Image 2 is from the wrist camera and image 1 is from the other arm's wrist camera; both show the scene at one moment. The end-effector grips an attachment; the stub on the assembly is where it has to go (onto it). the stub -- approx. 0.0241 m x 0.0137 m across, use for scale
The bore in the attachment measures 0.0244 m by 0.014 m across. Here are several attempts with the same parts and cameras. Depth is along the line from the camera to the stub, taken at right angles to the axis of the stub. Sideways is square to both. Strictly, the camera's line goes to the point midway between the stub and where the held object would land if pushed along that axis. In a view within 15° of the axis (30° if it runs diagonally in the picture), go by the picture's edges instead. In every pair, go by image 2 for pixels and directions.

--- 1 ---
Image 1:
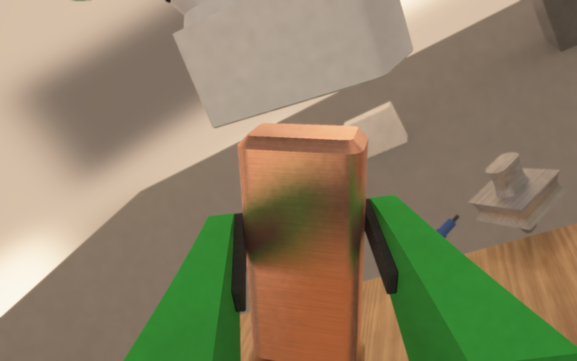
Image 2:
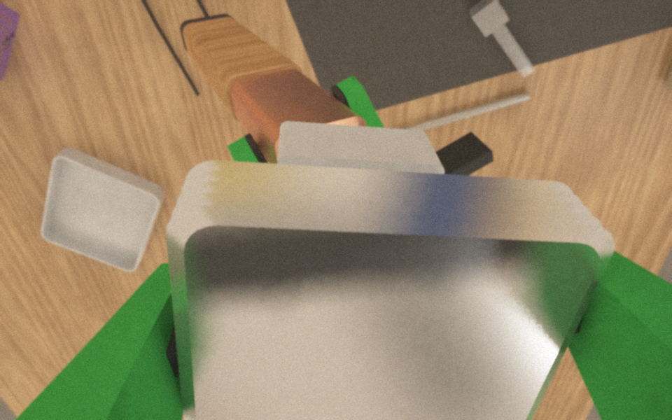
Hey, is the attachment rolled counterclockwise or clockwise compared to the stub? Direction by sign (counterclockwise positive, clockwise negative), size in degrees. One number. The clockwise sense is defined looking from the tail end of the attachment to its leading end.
-11

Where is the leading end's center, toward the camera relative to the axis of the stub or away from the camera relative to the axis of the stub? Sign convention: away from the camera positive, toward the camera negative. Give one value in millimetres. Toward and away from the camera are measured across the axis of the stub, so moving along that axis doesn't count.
+2.6

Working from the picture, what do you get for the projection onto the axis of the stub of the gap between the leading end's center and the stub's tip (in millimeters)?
8.2 mm

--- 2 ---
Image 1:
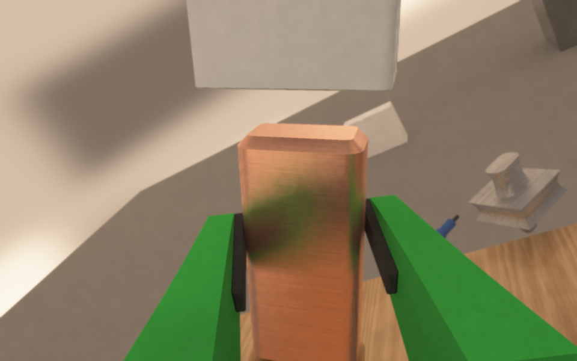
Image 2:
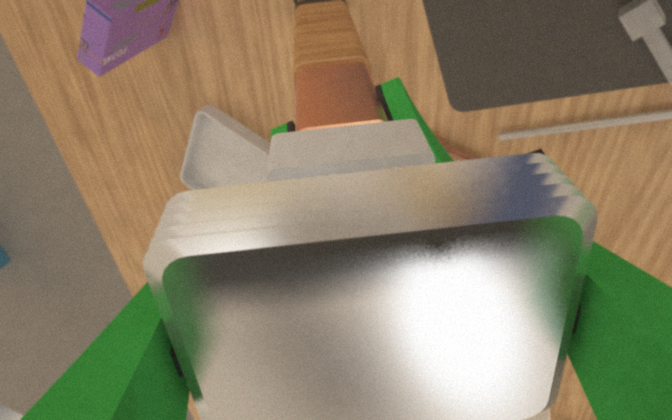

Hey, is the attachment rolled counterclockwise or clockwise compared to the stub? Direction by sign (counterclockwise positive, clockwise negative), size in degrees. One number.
0

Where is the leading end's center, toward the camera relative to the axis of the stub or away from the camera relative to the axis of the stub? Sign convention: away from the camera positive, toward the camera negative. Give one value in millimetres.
0.0

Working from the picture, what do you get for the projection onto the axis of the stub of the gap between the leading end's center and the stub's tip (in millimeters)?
9.8 mm
